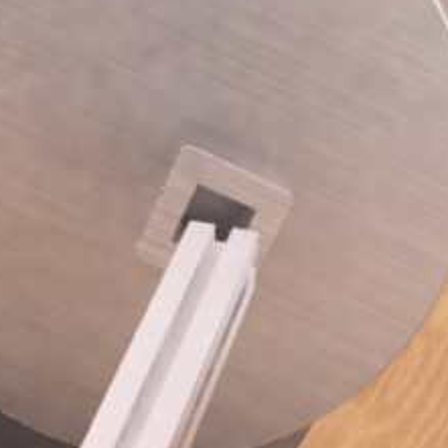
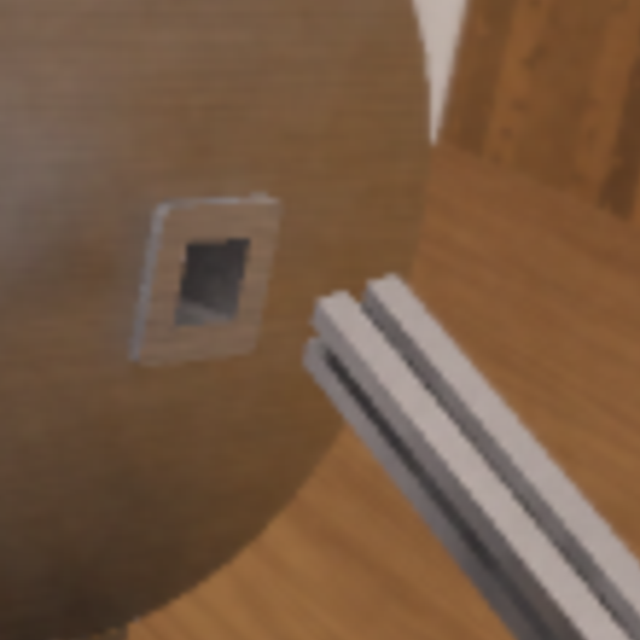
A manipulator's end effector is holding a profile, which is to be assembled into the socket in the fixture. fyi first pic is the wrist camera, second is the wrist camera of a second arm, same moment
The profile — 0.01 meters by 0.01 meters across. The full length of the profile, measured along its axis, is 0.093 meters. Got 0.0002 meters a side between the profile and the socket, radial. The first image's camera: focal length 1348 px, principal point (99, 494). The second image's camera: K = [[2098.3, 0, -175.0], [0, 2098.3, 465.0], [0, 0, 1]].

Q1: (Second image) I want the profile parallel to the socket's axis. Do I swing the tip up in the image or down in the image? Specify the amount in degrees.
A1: Down, 24.2°
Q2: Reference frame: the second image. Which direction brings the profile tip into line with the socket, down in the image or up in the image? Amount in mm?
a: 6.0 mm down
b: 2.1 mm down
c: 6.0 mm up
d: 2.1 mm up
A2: b
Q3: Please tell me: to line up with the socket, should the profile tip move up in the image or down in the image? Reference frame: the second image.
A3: Down
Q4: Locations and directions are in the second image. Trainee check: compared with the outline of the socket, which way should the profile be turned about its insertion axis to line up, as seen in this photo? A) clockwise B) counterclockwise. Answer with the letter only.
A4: A
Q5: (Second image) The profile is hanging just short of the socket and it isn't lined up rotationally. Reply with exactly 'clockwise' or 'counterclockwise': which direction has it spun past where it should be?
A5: counterclockwise
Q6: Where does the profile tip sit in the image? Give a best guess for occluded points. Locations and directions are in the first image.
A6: (222, 254)
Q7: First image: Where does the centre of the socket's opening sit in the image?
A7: (213, 226)
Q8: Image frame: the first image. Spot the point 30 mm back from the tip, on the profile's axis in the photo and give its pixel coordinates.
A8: (163, 388)
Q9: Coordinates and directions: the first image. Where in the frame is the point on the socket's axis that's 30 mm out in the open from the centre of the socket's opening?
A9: (213, 285)
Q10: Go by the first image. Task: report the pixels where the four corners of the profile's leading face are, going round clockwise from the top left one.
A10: (190, 220), (258, 232), (254, 288), (188, 276)
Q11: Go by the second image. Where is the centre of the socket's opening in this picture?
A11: (211, 282)
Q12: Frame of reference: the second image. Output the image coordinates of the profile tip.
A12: (348, 318)
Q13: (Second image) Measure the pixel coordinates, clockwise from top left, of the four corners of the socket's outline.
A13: (187, 243), (250, 237), (235, 320), (172, 327)
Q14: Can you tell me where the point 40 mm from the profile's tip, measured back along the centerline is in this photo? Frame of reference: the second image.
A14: (563, 586)
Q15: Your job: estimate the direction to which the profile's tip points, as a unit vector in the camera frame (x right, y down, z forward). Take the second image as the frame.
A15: [-0.39, -0.71, 0.59]
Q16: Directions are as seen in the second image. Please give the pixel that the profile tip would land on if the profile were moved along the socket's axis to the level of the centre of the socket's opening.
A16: (218, 266)
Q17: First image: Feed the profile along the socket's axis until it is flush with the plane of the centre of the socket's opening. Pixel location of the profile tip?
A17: (222, 216)
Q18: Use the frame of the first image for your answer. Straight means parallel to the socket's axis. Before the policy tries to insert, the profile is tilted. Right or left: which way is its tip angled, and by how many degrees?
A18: Right, 15.4 degrees
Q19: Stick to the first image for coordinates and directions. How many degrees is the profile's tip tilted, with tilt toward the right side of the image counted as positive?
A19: 15.4°
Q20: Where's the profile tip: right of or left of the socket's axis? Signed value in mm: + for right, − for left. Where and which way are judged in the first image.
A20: 1.4
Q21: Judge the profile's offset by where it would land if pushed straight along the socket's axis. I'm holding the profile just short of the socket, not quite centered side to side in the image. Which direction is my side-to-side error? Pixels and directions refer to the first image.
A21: Rightward.
